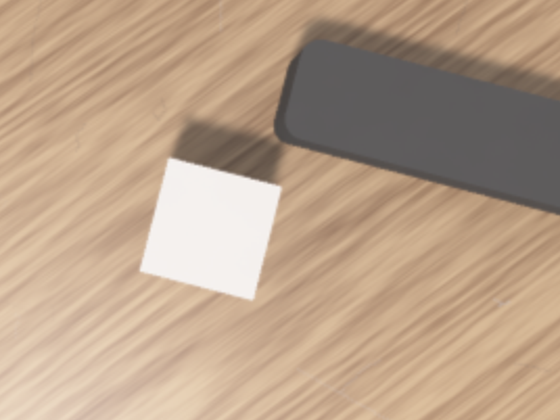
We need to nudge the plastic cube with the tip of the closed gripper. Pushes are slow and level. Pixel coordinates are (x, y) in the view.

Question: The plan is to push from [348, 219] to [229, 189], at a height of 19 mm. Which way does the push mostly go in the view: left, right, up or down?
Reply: left

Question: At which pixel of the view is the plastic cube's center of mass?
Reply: [207, 226]

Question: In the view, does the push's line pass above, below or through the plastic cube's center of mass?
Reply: Above it

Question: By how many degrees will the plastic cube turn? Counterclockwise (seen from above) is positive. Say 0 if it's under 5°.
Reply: 27
